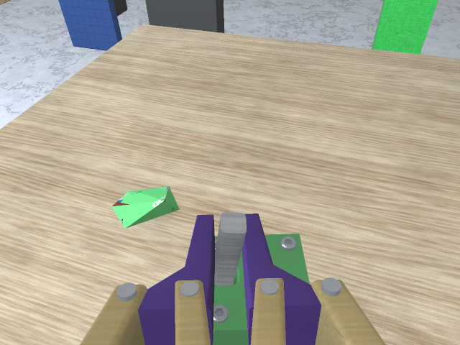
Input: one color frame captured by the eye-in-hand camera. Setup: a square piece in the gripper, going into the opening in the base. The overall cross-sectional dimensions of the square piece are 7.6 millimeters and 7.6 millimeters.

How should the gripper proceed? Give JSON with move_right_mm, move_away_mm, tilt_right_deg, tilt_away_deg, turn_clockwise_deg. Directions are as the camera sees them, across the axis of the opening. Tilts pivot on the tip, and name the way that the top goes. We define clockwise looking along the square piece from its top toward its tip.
{"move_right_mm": 2.3, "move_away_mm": 6.0, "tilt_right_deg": -8, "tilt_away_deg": 4, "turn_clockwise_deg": 0}
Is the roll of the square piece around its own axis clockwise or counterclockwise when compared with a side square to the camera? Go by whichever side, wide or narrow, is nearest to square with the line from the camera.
Counterclockwise
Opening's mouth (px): (229, 275)
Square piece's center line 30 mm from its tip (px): (232, 226)
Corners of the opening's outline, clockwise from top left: (218, 266), (238, 266), (239, 284), (218, 284)
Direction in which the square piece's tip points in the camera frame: [-0.11, 0.69, 0.71]
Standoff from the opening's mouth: 9.4 mm
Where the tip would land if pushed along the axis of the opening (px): (223, 290)
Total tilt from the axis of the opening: 9 degrees
